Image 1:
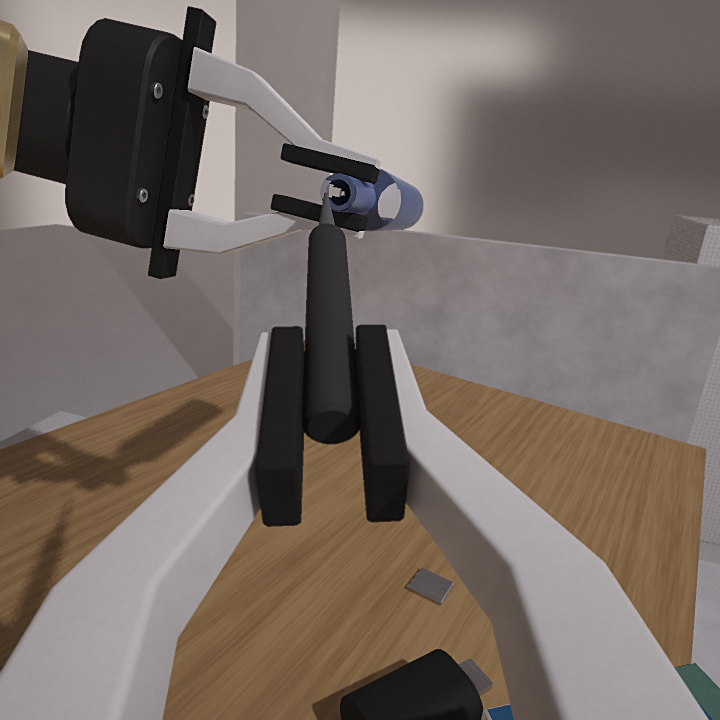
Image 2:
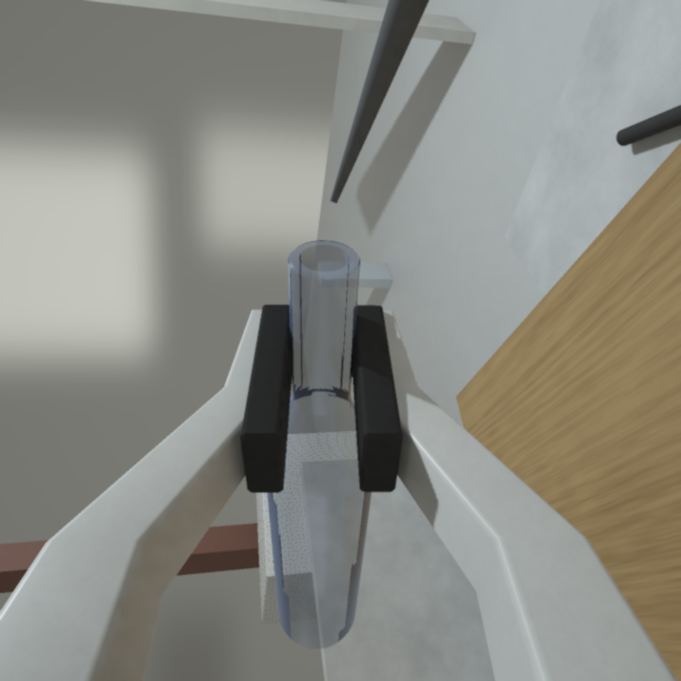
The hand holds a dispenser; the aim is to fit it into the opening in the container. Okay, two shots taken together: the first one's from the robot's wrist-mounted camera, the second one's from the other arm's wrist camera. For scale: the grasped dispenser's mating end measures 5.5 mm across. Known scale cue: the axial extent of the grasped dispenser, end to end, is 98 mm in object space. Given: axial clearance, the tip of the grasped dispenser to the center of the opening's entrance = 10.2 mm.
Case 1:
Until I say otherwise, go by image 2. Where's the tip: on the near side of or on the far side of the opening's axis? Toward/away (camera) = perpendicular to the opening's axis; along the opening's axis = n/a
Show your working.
Image 2: tip at (333, 202), opening at (324, 257)
Image 1: tip at (326, 193), opening at (338, 192)
Let g be the gap along the axis, d the offset away from image 2's camera, and s the offset to the right in image 2
s ≈ 1.2 mm
In image 2 it looks 8.2 mm out along the axis: 0.85 g + 0.53 d = 8.2
In image 1 it looks 3.4 mm out along the axis: 0.26 g - 0.96 d + 0.05 s = 3.4
Solving: g = 10.1 mm, d = -0.7 mm
Answer: Near side
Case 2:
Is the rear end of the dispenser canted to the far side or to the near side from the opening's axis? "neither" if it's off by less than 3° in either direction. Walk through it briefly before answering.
If it were straight, the dispenser would be seen about 64° from end-on
It's seen about 86° from end-on
Its rear end leans 86 - 64 = 22° to the far side, so its tip points to the near side
Answer: Far side
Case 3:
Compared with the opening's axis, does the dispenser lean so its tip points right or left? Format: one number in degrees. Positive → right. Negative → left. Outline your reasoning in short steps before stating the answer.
Tip at (333, 202)
20 mm back along its center line: (384, 63)
If it were straight, that would be at (338, 53)
The difference has a component of 50.0 px right
At about 7.62 px/mm, that's 50.0 / 7.62 = 6.6 mm
Its rear end leans asin(6.6 / 20) = 19° that way, so its tip points left
Answer: -19
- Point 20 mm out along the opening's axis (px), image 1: (319, 188)
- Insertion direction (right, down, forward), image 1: [0.22, -0.21, 0.95]
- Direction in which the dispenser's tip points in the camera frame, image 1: [-0.06, -0.59, 0.80]
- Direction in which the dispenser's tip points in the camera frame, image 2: [-0.36, 0.89, 0.28]
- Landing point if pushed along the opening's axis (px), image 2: (331, 260)
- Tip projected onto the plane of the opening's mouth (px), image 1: (335, 195)
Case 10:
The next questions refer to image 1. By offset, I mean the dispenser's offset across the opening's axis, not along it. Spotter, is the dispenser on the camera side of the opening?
No
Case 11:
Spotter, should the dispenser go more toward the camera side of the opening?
Yes
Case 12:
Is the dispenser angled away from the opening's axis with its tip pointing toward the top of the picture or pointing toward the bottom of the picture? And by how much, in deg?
20° up
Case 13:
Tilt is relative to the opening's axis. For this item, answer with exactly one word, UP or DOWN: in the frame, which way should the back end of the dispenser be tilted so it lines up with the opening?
UP
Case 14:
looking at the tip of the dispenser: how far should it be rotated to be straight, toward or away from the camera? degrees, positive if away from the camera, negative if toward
-21°
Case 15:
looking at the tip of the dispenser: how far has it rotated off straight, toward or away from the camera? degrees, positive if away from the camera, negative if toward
+21°
